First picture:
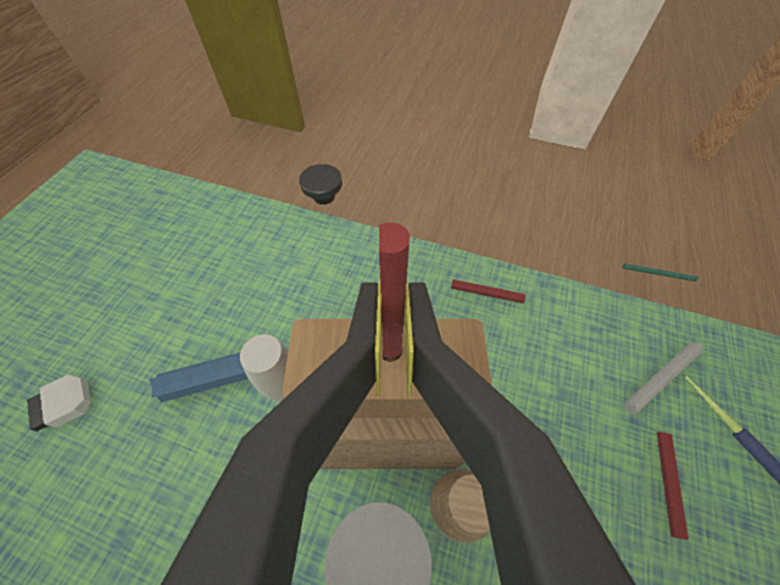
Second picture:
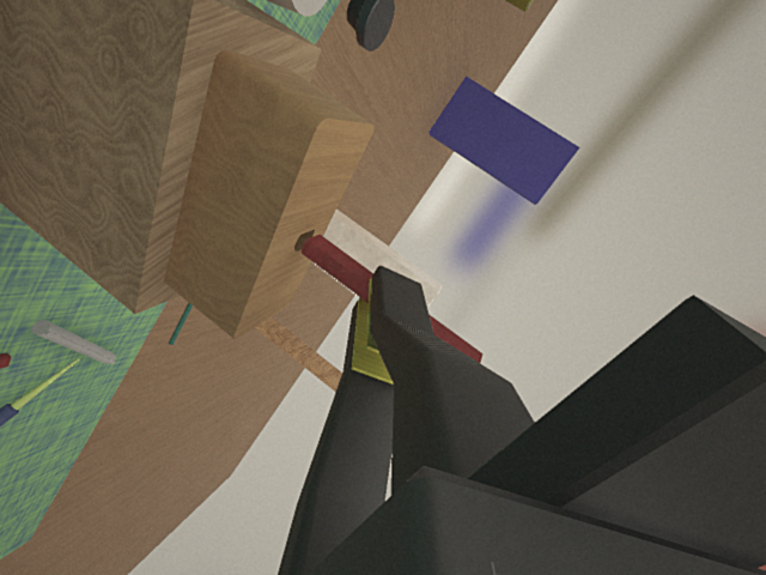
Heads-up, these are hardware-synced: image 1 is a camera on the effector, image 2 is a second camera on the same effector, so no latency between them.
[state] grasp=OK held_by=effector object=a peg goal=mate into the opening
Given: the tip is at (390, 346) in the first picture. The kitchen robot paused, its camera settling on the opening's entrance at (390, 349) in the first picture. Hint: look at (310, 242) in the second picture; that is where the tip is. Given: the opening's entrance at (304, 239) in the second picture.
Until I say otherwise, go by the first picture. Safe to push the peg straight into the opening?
Yes. It's lined up and straight, so guide it straight in.
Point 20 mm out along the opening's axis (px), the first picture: (390, 327)
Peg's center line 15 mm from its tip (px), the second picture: (347, 269)
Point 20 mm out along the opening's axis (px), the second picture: (353, 274)
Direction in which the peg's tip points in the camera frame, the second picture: [-0.80, -0.59, 0.12]
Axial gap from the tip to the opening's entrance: 2.3 mm
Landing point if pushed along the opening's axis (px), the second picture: (305, 238)
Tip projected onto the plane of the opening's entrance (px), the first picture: (390, 349)
